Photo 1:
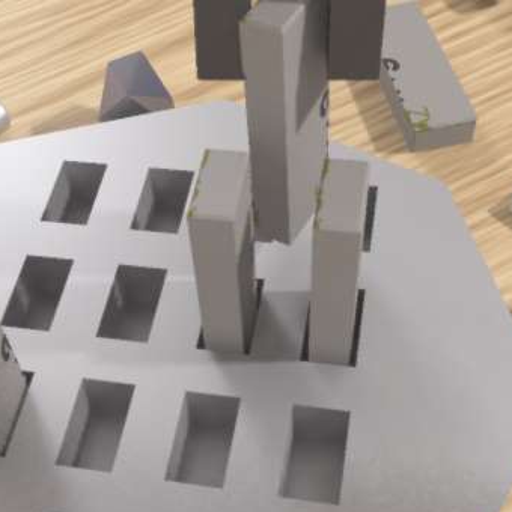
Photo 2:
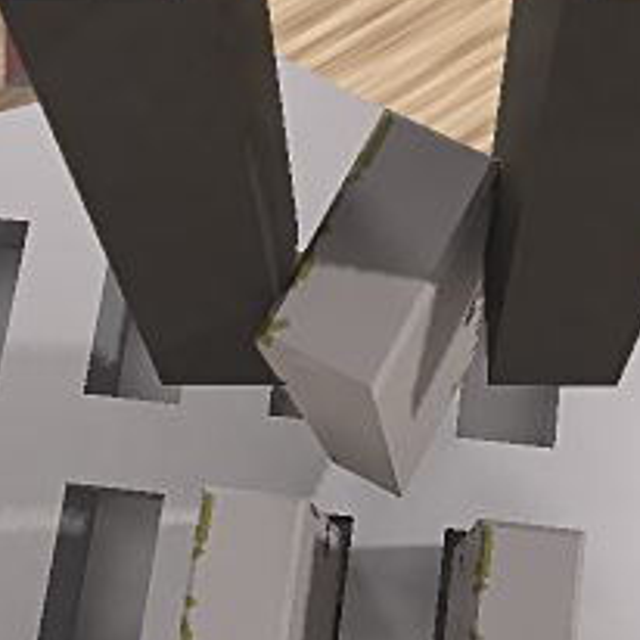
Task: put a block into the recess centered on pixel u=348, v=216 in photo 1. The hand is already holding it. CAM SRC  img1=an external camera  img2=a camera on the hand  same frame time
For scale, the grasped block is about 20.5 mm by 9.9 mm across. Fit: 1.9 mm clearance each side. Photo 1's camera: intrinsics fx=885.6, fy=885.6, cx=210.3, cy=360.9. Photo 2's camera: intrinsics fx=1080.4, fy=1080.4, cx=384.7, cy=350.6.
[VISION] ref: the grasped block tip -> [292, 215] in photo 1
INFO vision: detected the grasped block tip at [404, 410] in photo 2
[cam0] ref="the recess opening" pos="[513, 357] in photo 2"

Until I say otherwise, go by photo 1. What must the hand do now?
Twist the block 21° counterclockwise, as seen from its back end. Shift the block 15 mm right and 10 mm away from the camera. Then slide it straight in.
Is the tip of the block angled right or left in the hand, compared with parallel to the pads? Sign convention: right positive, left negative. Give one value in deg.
2
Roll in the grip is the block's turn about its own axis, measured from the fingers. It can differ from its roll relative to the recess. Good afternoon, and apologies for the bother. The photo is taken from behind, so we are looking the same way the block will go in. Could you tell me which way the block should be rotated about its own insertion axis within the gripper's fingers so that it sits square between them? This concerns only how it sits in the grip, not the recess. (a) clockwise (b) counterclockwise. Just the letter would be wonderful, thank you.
b
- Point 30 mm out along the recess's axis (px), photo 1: [355, 132]
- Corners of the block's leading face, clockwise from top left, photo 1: [295, 186], [323, 196], [289, 245], [259, 234]
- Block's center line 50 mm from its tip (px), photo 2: [387, 298]
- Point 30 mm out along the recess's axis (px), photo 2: [537, 299]
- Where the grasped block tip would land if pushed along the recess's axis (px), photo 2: [404, 423]
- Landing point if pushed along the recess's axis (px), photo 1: [292, 242]
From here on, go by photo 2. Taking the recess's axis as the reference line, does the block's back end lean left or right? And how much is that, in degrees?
Left, 1°
